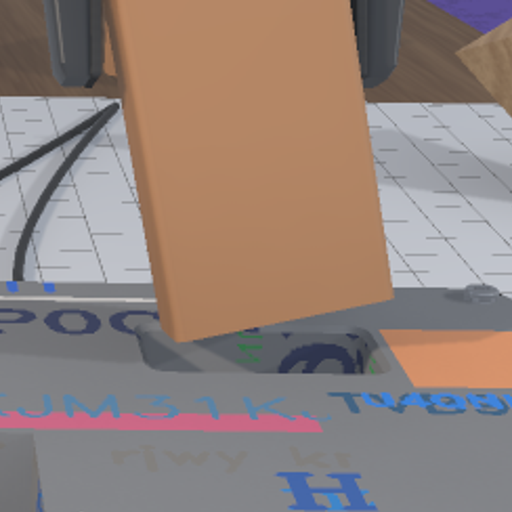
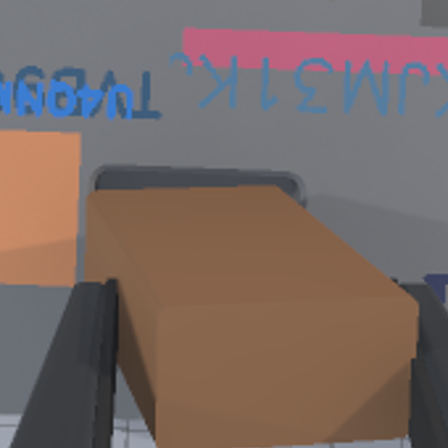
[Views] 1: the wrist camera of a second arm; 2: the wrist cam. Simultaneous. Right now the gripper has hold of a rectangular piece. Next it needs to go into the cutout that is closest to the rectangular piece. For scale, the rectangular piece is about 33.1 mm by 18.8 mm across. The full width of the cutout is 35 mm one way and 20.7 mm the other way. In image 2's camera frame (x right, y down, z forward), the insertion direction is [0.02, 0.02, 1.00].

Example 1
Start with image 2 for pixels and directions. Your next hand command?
Tilt the rectangular piece's back end 12 deg to the left and 11 deg toward the top of the picture, pivoting on its tip. Twist it 2 deg clockwise, as seen from its back end. Move the rectangular piece 2.0 mm to the right and 1.0 mm toward the top of the picture. Then slide it straight in.
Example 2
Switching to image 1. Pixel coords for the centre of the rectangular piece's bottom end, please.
[274, 313]
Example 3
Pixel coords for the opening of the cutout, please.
[260, 347]
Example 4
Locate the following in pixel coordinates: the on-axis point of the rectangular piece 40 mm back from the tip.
[231, 47]
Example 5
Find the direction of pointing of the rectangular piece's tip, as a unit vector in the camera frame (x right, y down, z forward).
[0.19, 0.95, 0.25]
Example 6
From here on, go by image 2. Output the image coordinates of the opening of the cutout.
[195, 234]
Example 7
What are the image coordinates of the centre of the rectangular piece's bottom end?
[183, 243]
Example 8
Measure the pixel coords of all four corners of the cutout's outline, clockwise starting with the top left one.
[94, 169], [301, 177], [297, 300], [90, 291]
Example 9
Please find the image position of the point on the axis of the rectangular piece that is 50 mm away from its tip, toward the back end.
[265, 345]
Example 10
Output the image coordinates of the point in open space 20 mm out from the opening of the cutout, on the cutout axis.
[197, 243]
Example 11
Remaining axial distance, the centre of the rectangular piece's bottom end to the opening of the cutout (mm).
5.2 mm
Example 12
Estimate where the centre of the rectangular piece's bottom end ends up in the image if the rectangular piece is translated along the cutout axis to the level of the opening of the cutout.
[183, 240]
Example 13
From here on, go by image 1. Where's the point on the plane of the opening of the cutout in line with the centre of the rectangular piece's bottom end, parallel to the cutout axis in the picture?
[272, 345]
